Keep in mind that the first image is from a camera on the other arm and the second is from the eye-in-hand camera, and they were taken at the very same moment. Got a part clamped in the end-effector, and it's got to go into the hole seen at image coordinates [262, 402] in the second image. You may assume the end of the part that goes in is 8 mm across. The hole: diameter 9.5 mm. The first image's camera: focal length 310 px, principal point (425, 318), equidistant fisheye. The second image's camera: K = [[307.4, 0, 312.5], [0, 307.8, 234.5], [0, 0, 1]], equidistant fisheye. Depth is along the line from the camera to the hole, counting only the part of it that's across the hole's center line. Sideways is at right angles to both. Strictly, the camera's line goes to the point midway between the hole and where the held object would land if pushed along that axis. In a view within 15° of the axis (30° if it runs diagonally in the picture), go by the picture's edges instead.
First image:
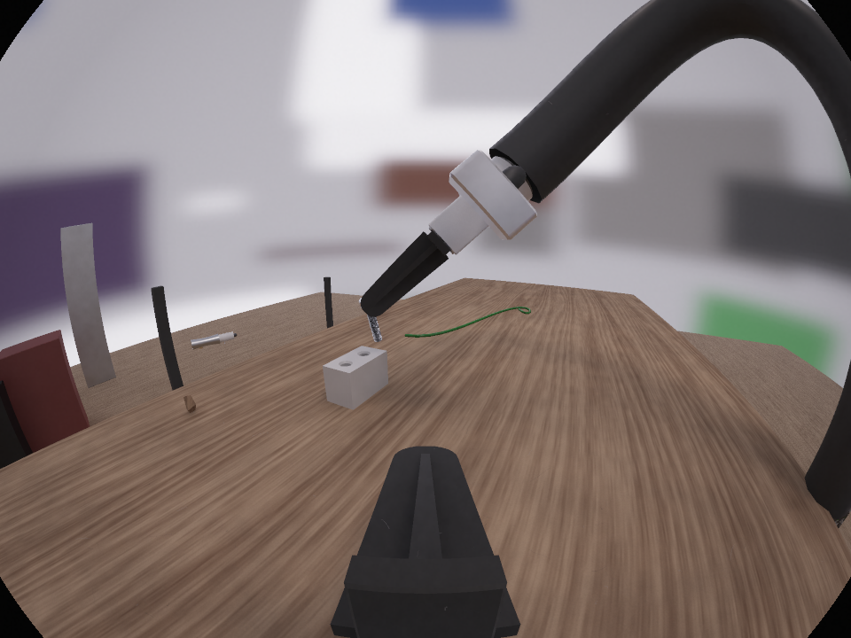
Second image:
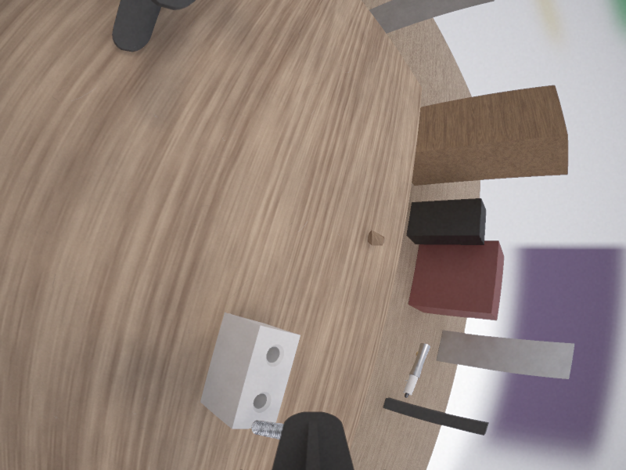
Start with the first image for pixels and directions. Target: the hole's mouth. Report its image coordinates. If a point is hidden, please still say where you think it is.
(363, 353)
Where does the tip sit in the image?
(378, 339)
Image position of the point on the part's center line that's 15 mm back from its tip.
(374, 326)
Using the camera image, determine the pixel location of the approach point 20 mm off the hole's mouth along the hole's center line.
(362, 333)
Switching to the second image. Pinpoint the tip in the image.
(256, 427)
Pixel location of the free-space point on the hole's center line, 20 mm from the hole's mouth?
(287, 416)
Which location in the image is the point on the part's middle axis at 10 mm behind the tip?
(271, 429)
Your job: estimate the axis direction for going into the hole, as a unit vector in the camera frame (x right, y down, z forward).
[-0.73, 0.00, 0.68]
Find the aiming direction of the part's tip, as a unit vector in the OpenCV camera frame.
[-0.78, 0.29, 0.55]
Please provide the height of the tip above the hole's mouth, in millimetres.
12.6
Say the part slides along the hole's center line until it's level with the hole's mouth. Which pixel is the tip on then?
(242, 416)
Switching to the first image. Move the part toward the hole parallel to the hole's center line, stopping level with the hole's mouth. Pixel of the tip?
(378, 352)
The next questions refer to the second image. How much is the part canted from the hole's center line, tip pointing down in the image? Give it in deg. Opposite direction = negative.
17.0
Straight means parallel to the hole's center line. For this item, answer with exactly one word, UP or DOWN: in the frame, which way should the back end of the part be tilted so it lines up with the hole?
DOWN
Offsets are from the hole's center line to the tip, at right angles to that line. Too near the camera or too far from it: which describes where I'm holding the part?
Too near the camera.
